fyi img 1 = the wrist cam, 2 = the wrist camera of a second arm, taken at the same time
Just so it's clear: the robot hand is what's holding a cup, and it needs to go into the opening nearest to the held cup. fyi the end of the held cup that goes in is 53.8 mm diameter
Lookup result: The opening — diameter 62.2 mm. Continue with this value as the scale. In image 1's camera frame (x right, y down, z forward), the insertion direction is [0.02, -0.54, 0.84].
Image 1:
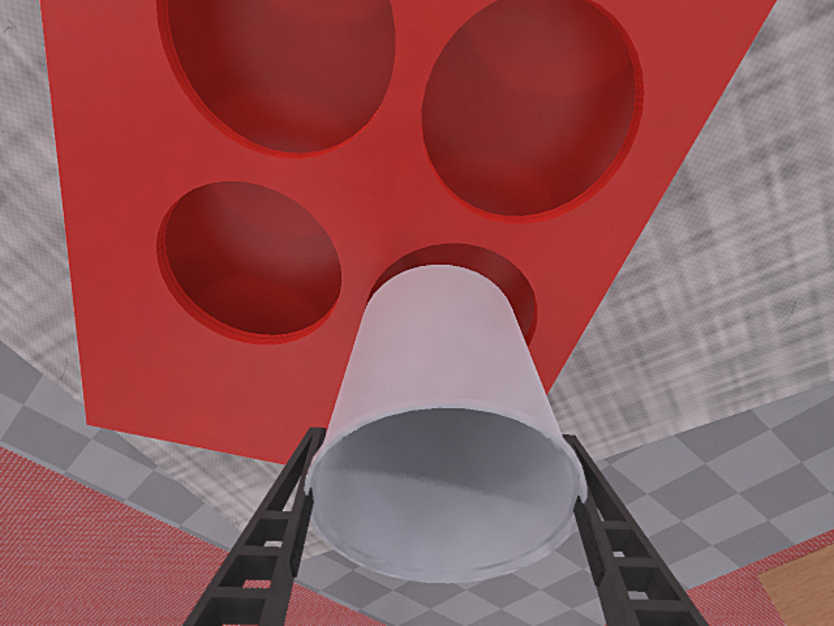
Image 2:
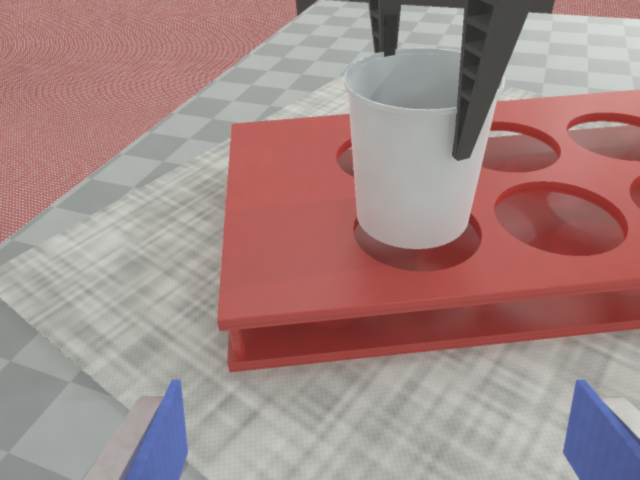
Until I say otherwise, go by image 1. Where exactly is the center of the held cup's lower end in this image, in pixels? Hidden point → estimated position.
(438, 333)
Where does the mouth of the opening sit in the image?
(450, 322)
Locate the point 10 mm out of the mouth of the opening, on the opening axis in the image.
(451, 338)
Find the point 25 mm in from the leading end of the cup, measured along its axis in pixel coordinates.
(439, 380)
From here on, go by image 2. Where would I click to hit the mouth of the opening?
(416, 228)
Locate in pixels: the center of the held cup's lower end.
(411, 213)
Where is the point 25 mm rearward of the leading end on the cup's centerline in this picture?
(415, 169)
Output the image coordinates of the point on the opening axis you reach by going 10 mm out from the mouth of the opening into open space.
(418, 212)
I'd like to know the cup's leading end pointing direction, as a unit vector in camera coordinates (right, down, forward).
[0.05, 0.78, 0.63]
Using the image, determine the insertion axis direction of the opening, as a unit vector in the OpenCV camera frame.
[0.04, 0.78, 0.63]
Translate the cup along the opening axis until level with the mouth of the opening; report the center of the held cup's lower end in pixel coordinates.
(411, 223)
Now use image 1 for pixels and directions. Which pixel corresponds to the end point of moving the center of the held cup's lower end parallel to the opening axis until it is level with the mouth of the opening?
(437, 323)
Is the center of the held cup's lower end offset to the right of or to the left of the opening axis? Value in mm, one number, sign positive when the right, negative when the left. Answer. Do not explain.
-4.7
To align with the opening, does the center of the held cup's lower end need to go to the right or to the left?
Right
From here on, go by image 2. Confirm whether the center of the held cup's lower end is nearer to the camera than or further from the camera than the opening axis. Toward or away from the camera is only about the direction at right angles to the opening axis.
Further
